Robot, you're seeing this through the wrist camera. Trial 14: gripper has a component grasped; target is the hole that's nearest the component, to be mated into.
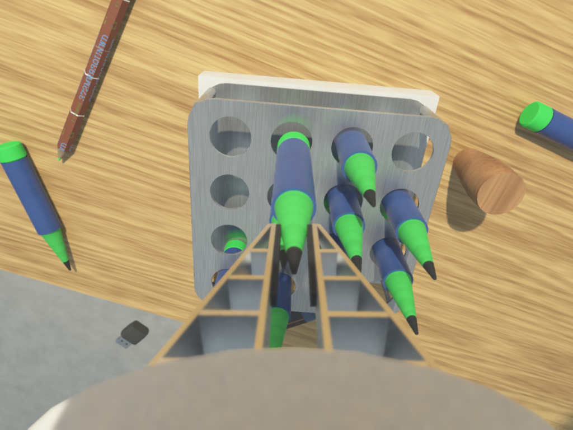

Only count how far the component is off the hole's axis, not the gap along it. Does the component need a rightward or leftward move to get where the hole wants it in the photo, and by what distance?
Leftward, 1.2 mm
